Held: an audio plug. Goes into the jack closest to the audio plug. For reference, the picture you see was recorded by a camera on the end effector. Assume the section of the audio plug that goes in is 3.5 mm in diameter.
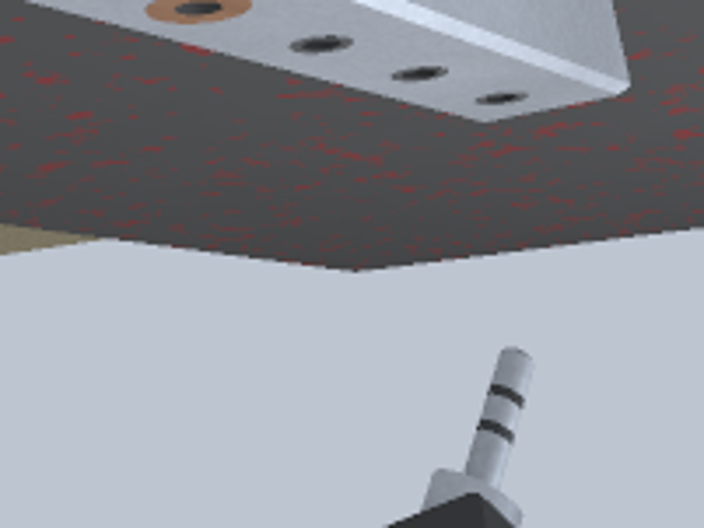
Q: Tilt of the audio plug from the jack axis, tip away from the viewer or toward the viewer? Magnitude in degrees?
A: 22° away

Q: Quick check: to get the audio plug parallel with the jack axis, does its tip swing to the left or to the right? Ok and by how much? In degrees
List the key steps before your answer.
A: Tip at (518, 354)
10 mm back along its center line: (489, 452)
If it were straight, that would be at (537, 467)
The difference has a component of 44.5 px to the left
At about 10.51 px/mm, that's 44.5 / 10.51 = 4.2 mm
Its tail end leans asin(4.2 / 10) = 25° that way, so its tip points to the right
=> 25° left

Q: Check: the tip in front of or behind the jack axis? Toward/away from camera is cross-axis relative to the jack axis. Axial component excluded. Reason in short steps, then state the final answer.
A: Tip at (518, 354), jack at (501, 98)
Gap along the axis ≈ 25.8 mm
Pushed straight in, it lands at (475, 95)
Its miss has a component of 5.7 px toward the viewer
Scale that way ≈ 1.89 px/mm
Offset = 5.7 / 1.89 = 3.0 mm
=> In front

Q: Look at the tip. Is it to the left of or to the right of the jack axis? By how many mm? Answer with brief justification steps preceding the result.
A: Tip at (518, 354), jack at (501, 98)
Gap along the axis ≈ 25.8 mm
Pushed straight in, it lands at (475, 95)
Its miss has a component of 24.8 px to the left
Scale that way ≈ 9.13 px/mm
Offset = 24.8 / 9.13 = 2.7 mm
=> 2.7 mm left

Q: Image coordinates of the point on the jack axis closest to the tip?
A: (546, 352)
